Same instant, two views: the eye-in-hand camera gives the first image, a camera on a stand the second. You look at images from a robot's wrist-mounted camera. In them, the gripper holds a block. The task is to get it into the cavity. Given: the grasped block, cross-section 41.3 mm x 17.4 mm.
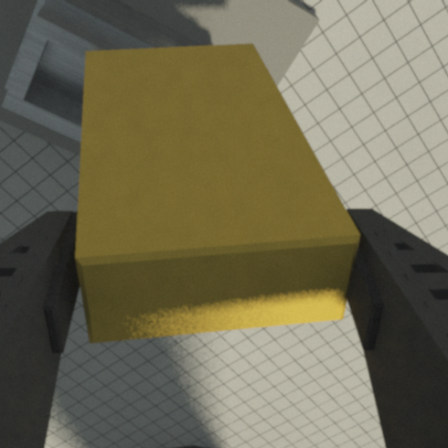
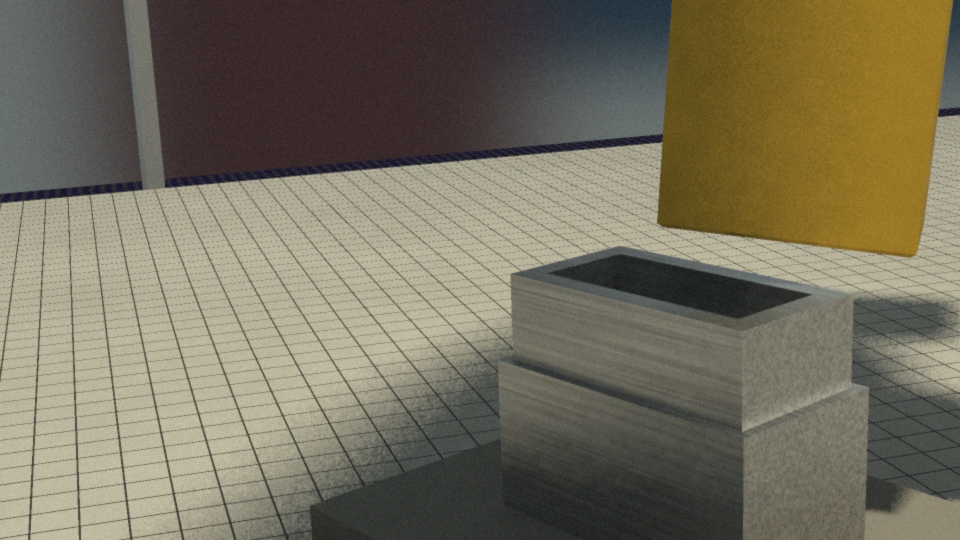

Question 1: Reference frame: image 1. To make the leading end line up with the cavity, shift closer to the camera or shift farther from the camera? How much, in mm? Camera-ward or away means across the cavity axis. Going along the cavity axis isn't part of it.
12.6 mm farther

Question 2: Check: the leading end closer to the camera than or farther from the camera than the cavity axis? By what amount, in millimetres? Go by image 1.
12.6 mm closer

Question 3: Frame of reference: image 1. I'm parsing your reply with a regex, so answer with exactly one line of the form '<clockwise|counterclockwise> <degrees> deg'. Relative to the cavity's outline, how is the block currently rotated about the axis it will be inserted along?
counterclockwise 29.1 deg

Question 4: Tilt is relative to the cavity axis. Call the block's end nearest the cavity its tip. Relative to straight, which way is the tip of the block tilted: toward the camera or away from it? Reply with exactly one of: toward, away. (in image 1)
toward

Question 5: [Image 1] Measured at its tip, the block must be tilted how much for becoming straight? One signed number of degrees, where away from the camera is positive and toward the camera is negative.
+1.5°

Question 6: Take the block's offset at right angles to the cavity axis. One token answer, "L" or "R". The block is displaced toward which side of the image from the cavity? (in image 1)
R
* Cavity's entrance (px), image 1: (108, 106)
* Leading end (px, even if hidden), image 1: (171, 79)
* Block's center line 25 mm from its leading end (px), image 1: (181, 124)
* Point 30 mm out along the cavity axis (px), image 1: (98, 156)
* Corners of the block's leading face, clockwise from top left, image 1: (89, 53), (248, 45), (246, 103), (96, 112)
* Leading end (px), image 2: (790, 229)
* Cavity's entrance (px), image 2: (673, 283)
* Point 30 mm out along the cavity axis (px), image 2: (672, 102)
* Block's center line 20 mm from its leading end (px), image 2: (802, 111)
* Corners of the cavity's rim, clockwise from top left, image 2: (546, 273), (620, 253), (812, 294), (738, 319)
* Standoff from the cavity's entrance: 7.6 mm
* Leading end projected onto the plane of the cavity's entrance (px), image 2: (789, 273)
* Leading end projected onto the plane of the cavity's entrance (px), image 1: (171, 69)

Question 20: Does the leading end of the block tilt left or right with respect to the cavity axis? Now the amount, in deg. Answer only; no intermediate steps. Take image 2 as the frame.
4.4° left

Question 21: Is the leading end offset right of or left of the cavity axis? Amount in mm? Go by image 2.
19.0 mm right

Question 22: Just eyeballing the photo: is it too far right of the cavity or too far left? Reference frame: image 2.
It's too far right.
